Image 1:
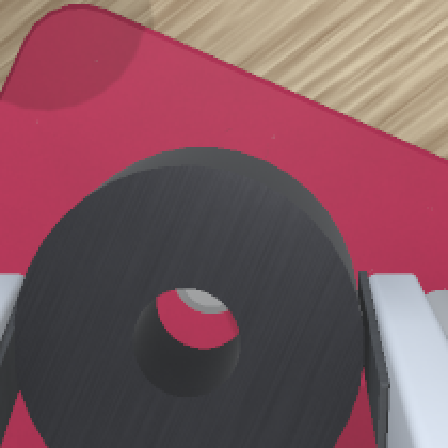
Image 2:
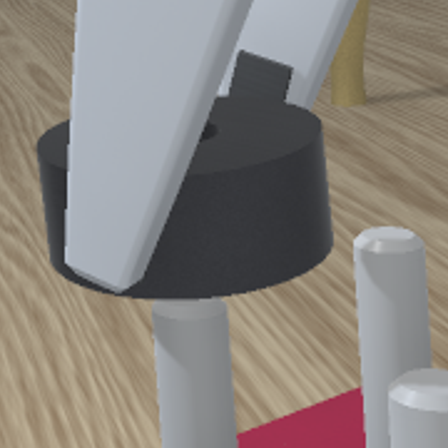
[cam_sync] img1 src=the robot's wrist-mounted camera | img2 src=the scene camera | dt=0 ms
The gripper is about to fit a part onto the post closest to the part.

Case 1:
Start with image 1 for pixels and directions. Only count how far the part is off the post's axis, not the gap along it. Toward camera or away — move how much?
1.1 mm toward the camera.
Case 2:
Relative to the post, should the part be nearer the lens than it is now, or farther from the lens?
Nearer
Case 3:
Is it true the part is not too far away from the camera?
No
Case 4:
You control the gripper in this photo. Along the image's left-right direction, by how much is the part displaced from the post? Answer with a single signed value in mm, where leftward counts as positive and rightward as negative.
+0.6 mm
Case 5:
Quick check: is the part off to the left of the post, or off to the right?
It's off to the left.
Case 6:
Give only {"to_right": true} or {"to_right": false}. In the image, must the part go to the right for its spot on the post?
{"to_right": true}
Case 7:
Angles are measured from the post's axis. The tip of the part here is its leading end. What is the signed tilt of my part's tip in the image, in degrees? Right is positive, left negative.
4°
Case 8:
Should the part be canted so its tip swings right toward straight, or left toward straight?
Left
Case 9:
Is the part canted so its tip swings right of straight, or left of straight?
Right
